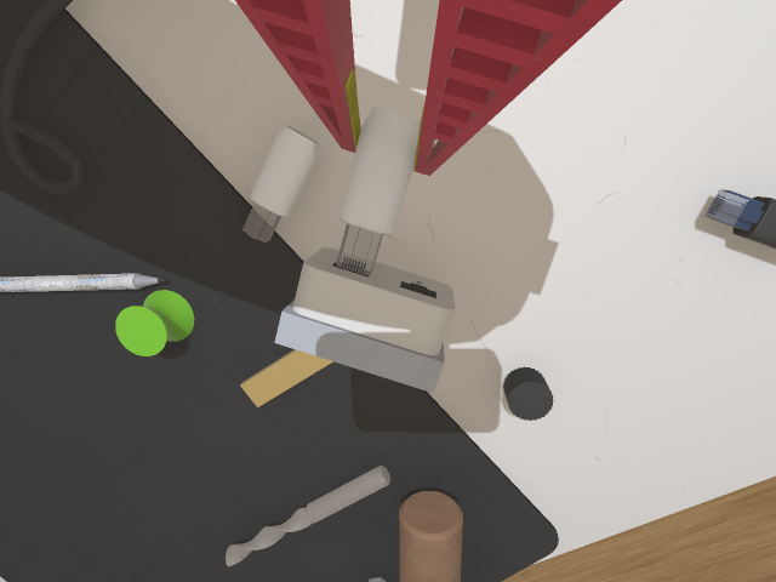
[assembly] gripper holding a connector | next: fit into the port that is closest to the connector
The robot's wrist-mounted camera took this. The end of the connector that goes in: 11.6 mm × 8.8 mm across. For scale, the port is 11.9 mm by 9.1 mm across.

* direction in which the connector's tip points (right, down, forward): [-0.28, 0.91, 0.30]

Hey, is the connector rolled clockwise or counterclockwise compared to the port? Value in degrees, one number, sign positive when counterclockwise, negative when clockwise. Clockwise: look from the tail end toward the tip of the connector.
-1
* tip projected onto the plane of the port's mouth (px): (354, 269)

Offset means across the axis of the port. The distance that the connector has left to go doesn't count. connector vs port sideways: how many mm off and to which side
1 mm, right

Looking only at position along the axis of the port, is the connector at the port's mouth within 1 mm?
yes
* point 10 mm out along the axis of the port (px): (359, 240)

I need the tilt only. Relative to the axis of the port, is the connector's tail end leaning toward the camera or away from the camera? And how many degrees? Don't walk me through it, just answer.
0°
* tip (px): (354, 269)
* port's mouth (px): (352, 268)
